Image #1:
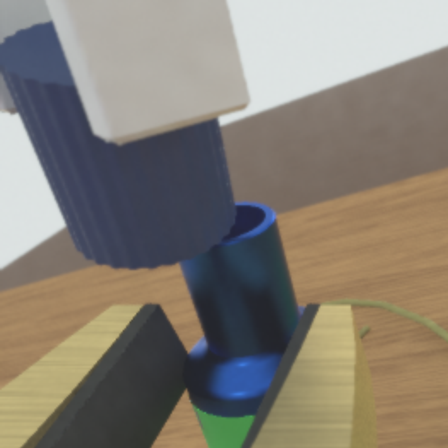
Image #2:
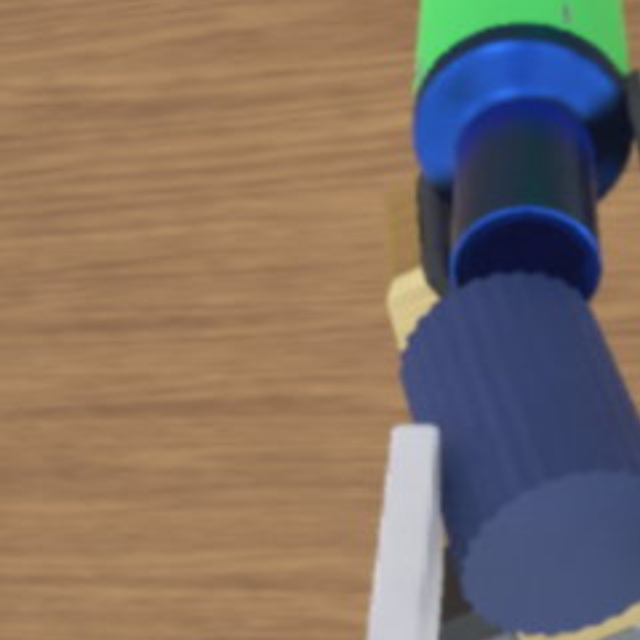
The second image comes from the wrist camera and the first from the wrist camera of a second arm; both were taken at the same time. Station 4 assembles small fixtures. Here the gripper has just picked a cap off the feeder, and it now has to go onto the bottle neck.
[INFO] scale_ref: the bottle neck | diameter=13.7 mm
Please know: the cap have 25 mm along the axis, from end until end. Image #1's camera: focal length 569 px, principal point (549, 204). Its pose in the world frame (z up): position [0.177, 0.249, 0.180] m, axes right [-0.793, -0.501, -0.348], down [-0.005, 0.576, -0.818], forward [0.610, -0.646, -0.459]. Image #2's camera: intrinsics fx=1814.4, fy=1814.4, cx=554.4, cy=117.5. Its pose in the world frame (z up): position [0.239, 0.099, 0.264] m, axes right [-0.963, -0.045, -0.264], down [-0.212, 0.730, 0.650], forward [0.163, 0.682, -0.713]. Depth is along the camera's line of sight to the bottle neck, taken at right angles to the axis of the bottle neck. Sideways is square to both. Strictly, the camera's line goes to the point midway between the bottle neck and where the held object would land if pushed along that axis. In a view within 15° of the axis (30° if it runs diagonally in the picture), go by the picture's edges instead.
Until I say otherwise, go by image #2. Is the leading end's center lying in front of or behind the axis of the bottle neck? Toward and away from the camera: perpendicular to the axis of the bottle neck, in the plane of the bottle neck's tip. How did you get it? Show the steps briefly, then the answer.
Image #2: leading end at (499, 353), bottle neck at (526, 271)
Image #1: leading end at (159, 221), bottle neck at (223, 222)
Let g be the gap along the axis, d the offset away from image #2's camera, and s the offset to the right in image #2
s ≈ -2.5 mm
In image #2 it looks 7.3 mm out along the axis: 0.58 g + 0.81 d + 0.01 s = 7.3
In image #1 it looks 2.1 mm out along the axis: 0.91 g - 0.2 d - 0.37 s = 2.1
Solving: g = 2.8 mm, d = 7.0 mm
Final answer: behind
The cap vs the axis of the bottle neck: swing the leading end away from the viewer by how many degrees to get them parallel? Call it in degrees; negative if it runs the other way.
4
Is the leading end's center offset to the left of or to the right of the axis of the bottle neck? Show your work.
Leading end at (499, 353), bottle neck at (526, 271)
Gap along the axis ≈ 2.8 mm
Pushed straight on, it lands at (499, 333)
Its miss has a component of 27.5 px to the left
Scale that way ≈ 10.97 px/mm
Offset = 27.5 / 10.97 = 2.5 mm
Final answer: left
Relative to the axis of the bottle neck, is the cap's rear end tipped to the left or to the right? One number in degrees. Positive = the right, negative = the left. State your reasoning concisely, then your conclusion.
Leading end at (499, 353)
20 mm back along its center line: (558, 511)
If it were straight, that would be at (499, 505)
The difference has a component of 58.3 px to the right
At about 12.25 px/mm, that's 58.3 / 12.25 = 4.8 mm
Its rear end leans asin(4.8 / 20) = 14° that way, so its leading end points to the left
Final answer: 14
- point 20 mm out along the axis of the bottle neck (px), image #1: (183, 87)
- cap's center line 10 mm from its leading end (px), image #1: (141, 160)
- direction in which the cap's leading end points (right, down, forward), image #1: [-0.18, 0.78, 0.59]
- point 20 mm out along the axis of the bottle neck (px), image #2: (529, 416)
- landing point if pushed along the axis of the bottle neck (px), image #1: (165, 239)
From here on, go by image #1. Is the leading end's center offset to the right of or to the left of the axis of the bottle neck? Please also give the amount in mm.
7.3 mm left
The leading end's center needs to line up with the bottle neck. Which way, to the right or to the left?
right
